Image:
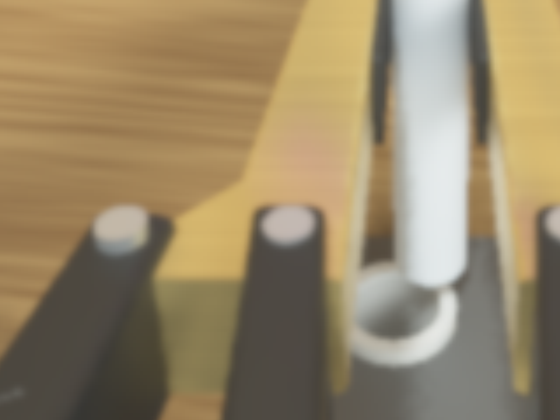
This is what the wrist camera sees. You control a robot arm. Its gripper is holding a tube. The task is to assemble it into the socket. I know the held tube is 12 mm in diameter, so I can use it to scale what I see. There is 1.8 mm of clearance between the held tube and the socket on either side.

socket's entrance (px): (395, 304)
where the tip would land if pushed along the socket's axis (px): (430, 285)
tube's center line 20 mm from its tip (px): (430, 161)
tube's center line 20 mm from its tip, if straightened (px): (430, 161)
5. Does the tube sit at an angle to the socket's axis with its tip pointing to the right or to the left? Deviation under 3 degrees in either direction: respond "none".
none
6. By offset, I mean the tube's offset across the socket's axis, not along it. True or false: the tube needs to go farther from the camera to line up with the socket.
False
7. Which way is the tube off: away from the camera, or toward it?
away
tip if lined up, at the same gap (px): (395, 278)
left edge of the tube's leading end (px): (395, 260)
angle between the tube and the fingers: 90 degrees
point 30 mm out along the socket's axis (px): (393, 155)
